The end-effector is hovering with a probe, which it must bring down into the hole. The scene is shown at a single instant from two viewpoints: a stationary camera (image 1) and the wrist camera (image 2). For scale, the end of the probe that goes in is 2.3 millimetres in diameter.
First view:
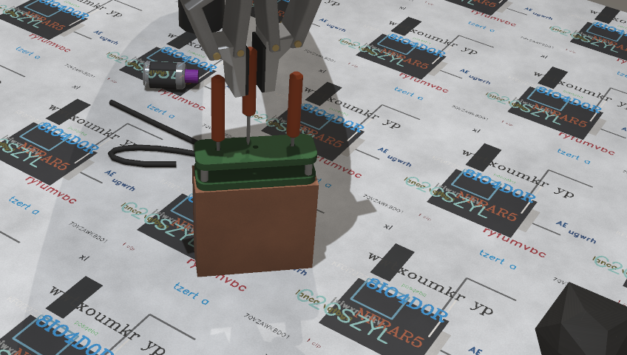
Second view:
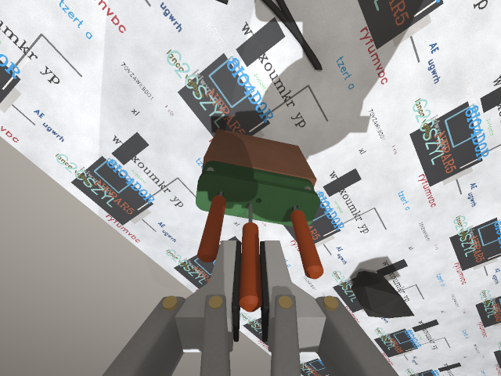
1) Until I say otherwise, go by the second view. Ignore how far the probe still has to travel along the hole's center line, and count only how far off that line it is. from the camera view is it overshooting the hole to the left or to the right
to the left
